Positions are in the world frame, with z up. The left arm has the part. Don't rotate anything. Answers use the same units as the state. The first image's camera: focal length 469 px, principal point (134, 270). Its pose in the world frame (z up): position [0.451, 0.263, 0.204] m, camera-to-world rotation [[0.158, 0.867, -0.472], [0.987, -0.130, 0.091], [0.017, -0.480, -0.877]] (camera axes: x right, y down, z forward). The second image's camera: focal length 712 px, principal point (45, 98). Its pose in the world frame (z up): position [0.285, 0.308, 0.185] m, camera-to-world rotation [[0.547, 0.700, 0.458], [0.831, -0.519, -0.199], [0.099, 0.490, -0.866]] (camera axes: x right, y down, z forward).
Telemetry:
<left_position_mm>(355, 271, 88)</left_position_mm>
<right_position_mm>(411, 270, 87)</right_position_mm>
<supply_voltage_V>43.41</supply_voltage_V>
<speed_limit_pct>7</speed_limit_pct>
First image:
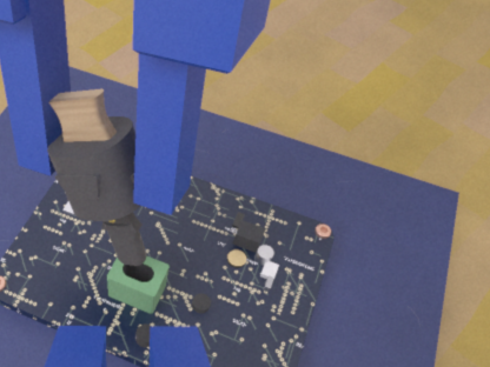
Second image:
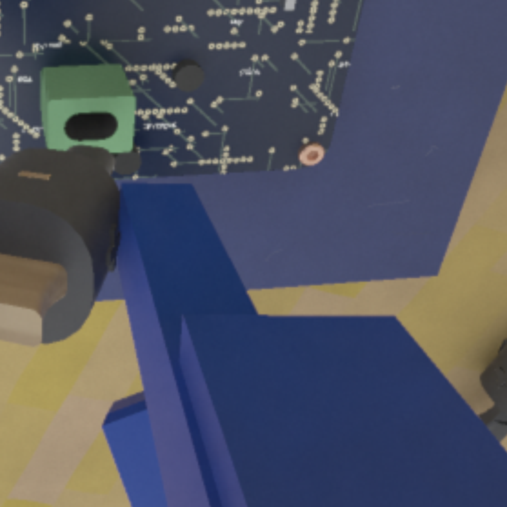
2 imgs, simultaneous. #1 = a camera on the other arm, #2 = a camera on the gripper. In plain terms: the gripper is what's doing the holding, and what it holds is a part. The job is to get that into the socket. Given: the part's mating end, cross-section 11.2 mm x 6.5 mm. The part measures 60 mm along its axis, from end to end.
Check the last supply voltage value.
43.41 V
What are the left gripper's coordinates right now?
(355, 271, 88)
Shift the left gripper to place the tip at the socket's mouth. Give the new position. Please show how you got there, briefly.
Now at (355, 271, 88)
Move by (-1, 2, -10)
x: 355 - 1 = 354
y: 271 + 2 = 273
z: 88 - 10 = 78
Final answer: (354, 273, 78)
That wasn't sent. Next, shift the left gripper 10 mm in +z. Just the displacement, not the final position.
(0, 0, 10)
